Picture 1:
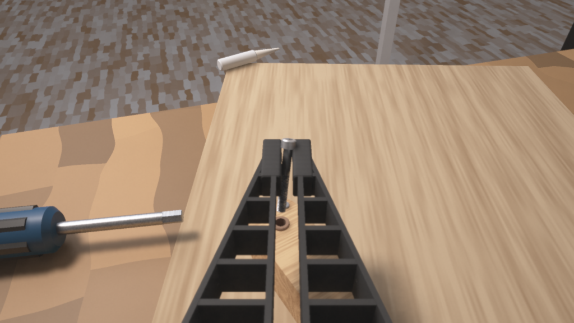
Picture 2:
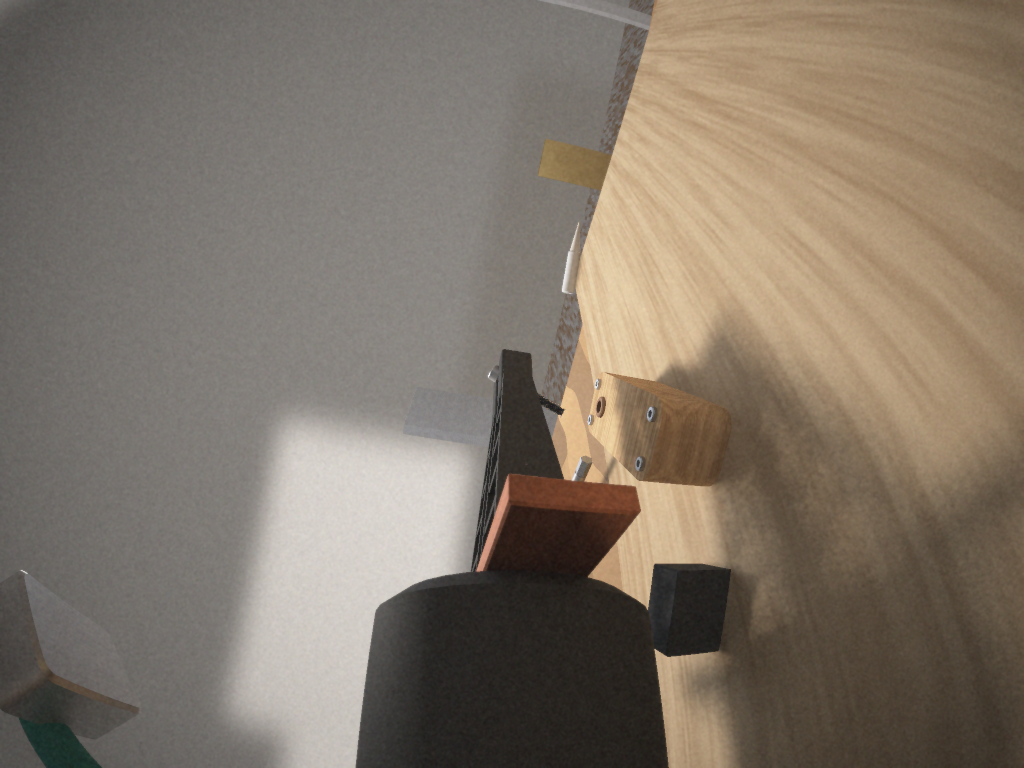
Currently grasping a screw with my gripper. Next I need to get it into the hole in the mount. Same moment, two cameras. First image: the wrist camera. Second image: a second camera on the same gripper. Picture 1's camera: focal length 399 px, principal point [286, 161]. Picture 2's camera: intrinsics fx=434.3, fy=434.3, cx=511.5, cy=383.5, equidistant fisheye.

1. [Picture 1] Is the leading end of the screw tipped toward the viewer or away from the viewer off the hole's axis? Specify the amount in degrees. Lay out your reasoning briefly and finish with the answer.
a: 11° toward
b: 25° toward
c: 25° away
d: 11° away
If it were straight, the screw would be seen about 43° from end-on
It's seen about 68° from end-on
Its tail end leans 68 - 43 = 25° away from the viewer, so its leading end points toward the viewer
So: b

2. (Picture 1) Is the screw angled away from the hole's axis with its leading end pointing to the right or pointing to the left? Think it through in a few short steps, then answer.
Leading end at [281, 211]
30 mm back along its center line: [288, 143]
If it were straight, that would be at [280, 157]
The difference has a component of 9.0 px to the right
At about 2.52 px/mm, that's 9.0 / 2.52 = 3.6 mm
Its tail end leans asin(3.6 / 30) = 7° that way, so its leading end points to the left
So: Left

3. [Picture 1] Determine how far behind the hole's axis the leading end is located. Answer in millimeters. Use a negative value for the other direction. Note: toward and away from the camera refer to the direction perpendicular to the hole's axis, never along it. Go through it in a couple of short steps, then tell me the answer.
Picture 1: leading end at [281, 211], hole at [280, 222]
Picture 2: leading end at [563, 413], hole at [598, 406]
Let g be the gap along the axis, d the offset away from picture 1's camera, and s the offset to the right in picture 1
s ≈ 0.3 mm
In picture 1 it looks 4.7 mm out along the axis: 0.66 g + 0.75 d = 4.7
In picture 2 it looks 12.9 mm out along the axis: 0.95 g + 0.24 d - 0.21 s = 12.9
Solving: g = 15.5 mm, d = -7.4 mm
So: -7.4

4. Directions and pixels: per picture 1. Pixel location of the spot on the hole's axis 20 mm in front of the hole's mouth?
[280, 191]

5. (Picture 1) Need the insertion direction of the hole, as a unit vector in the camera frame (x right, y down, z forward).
[0.00, 0.76, 0.65]

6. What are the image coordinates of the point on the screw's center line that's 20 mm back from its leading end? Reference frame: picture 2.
[518, 386]

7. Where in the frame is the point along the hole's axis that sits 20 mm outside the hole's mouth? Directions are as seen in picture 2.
[550, 399]

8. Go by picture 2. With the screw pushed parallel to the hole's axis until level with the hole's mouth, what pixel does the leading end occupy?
[601, 418]

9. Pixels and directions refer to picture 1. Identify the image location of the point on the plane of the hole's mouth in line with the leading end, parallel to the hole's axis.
[281, 234]
